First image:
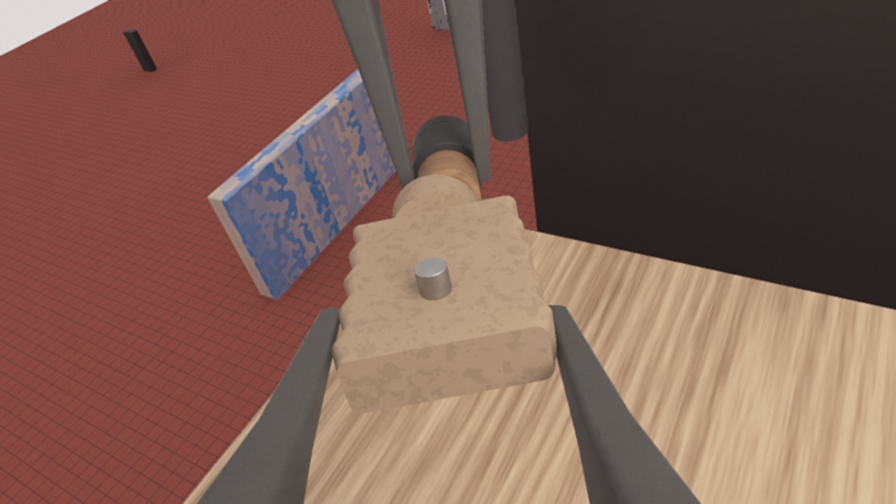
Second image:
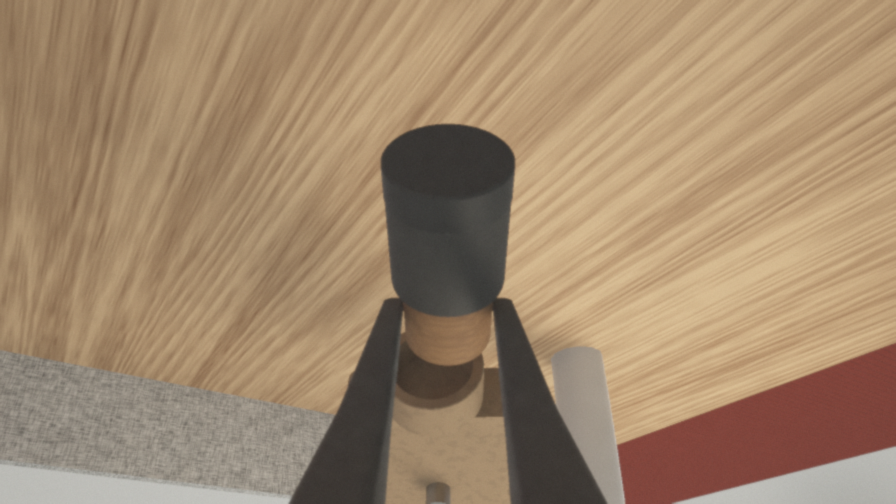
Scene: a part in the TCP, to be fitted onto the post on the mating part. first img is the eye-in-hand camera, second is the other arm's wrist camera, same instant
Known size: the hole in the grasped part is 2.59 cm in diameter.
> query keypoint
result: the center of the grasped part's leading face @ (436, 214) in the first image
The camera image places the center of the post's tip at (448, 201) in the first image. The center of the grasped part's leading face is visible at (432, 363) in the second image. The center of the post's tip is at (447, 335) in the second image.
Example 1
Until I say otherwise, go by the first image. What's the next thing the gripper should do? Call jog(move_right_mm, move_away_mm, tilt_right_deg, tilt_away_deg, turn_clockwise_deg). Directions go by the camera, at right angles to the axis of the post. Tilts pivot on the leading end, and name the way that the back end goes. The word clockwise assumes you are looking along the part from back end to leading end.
jog(5.1, 0.4, -1, -1, 0)
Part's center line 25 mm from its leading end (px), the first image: (438, 247)
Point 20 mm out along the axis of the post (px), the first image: (450, 223)
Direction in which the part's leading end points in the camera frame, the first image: [-0.05, -0.50, 0.86]
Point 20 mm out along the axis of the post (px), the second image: (447, 375)
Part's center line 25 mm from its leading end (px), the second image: (434, 407)
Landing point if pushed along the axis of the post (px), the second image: (431, 338)
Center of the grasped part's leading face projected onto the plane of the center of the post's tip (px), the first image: (435, 200)
